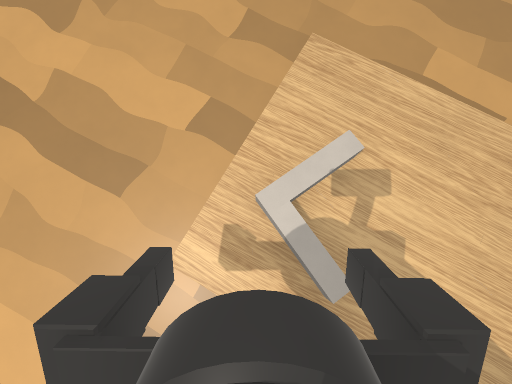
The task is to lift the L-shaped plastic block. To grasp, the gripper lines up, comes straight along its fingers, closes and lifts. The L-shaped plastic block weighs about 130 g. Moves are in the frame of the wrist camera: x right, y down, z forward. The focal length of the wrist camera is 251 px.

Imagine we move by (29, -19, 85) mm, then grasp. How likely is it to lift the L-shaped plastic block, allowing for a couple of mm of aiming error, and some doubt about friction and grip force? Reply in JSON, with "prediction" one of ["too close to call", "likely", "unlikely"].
{"prediction": "likely"}

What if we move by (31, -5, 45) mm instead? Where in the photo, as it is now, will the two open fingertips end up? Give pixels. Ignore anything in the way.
(230, 241) and (365, 242)

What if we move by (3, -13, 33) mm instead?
(191, 233) and (334, 234)

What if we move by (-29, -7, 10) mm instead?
(134, 248) and (296, 249)

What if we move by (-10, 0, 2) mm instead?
(158, 263) and (329, 264)
